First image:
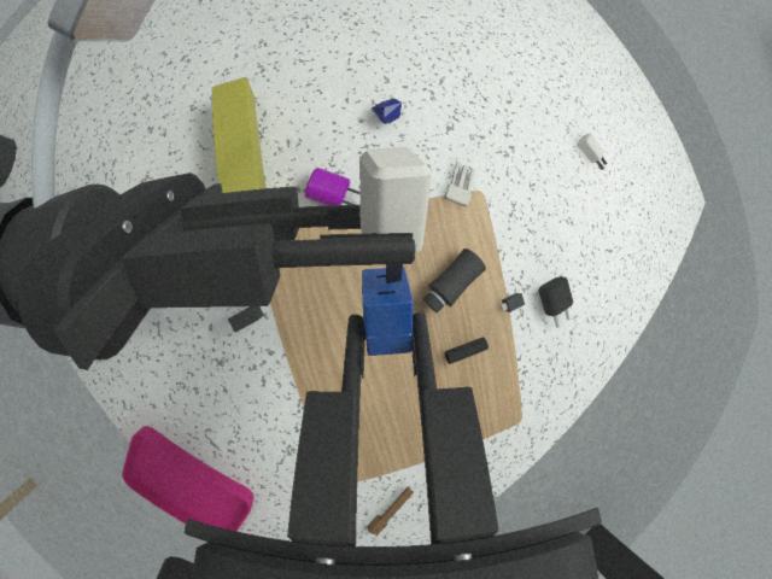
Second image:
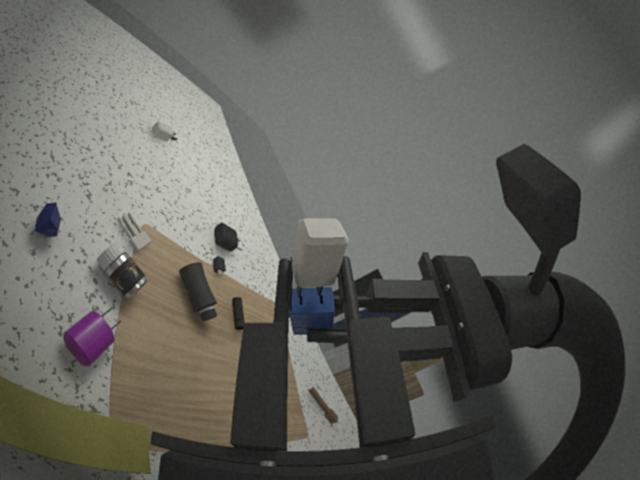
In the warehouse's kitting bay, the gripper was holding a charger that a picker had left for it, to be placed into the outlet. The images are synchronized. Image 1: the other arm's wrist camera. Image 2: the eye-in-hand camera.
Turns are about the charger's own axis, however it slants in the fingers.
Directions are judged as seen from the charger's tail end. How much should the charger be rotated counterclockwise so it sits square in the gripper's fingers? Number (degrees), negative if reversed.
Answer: -12.2
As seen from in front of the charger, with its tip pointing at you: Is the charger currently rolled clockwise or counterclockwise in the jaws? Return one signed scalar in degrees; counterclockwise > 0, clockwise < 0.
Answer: -12.2
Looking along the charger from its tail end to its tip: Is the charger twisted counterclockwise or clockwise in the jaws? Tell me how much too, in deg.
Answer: Counterclockwise, 12.2 degrees
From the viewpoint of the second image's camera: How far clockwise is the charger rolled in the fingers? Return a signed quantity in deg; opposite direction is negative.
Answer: -12.2
